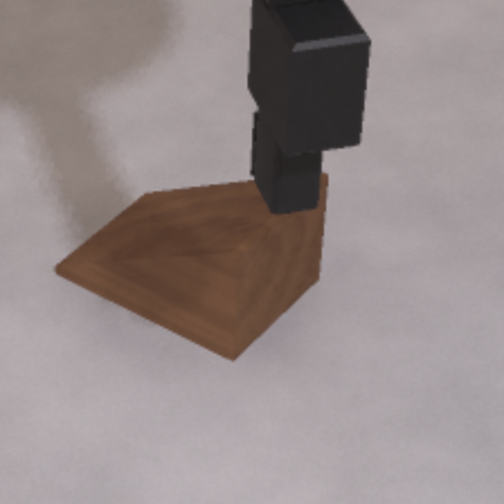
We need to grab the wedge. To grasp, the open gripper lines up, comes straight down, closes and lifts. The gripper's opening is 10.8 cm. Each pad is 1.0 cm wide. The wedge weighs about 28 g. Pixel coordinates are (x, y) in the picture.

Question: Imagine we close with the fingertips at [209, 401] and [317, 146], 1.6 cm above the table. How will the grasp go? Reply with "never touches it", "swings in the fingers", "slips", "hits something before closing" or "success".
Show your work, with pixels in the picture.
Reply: Way in: clear.
The fingers overlap it by 1.9 cm from their tips.
Width at the pads: 4.3 cm
Once gripped, the pads press on it about 10° from head-on.
Weight: about 28 g
Center of mass: [213, 253], 1.7 cm horizontally from the middle of where it's gripped
The pads can hold that.
Answer: success
